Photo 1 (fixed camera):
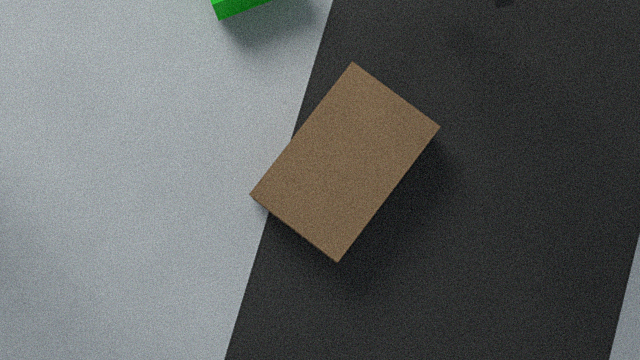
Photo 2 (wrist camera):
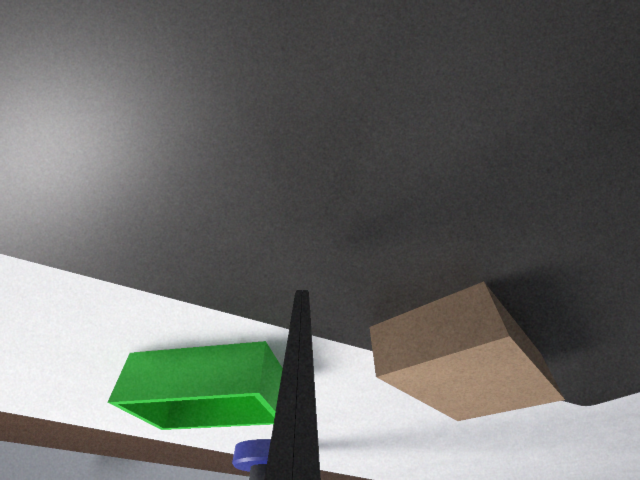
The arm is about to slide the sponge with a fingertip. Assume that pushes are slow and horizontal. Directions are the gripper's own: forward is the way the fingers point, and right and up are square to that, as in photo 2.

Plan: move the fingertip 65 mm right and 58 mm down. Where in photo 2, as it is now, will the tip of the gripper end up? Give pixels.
[432, 354]

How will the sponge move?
It slides along with almost no turn.

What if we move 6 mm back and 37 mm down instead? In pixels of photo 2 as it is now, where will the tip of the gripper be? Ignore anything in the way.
[307, 347]

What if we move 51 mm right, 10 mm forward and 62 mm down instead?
[400, 341]
